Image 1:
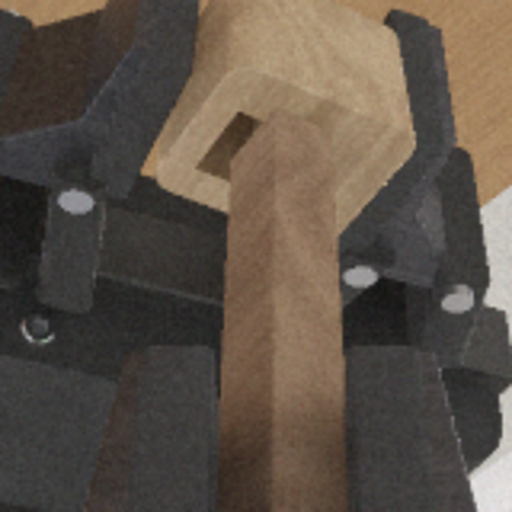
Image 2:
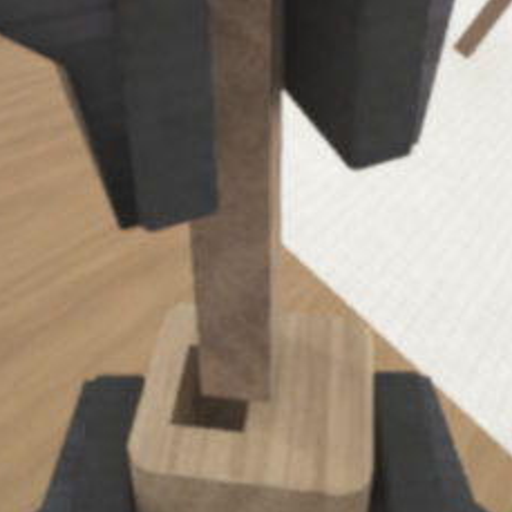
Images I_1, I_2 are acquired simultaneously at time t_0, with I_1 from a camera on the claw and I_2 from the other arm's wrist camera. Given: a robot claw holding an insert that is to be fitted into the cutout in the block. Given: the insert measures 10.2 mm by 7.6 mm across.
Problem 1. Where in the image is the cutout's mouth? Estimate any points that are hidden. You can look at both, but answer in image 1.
(246, 152)

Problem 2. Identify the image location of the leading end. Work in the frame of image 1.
(280, 144)

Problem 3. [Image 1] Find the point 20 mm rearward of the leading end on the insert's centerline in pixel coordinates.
(280, 287)

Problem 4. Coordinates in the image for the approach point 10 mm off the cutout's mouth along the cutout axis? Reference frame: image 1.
(246, 217)

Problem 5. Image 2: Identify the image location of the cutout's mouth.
(215, 386)

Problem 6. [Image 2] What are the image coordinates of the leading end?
(243, 361)

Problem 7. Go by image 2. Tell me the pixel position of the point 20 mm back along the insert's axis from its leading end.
(239, 235)

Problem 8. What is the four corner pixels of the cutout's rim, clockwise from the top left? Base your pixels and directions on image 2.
(188, 344), (256, 351), (244, 433), (169, 424)

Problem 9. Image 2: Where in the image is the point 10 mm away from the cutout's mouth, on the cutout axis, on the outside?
(212, 324)

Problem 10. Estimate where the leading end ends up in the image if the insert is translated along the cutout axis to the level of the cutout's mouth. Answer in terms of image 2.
(243, 363)

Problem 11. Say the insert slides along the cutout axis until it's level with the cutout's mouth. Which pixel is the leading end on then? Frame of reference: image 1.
(280, 142)

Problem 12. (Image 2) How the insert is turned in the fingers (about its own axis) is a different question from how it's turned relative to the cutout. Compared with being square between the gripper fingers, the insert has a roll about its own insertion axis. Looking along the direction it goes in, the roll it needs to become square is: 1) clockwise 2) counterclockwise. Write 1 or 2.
2

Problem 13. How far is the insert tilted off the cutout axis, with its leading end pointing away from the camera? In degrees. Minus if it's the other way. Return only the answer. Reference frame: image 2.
2

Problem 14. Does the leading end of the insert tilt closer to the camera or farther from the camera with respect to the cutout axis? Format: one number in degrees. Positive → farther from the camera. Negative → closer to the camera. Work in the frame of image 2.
2

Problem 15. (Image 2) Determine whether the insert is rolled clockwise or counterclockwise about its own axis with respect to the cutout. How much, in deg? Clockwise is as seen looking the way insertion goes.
0°

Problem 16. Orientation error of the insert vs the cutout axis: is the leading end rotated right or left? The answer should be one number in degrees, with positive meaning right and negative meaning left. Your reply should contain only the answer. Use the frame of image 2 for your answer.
1

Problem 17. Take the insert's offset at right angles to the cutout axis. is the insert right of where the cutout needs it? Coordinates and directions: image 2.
yes

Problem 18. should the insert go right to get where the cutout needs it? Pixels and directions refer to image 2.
no

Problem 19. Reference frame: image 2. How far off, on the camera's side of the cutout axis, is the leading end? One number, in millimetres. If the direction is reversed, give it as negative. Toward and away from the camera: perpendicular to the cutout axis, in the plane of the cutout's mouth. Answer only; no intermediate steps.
-2.9

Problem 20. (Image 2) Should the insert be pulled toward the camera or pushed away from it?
pulled

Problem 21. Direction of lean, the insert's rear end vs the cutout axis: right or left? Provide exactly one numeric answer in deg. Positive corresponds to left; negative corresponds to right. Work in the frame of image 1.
1
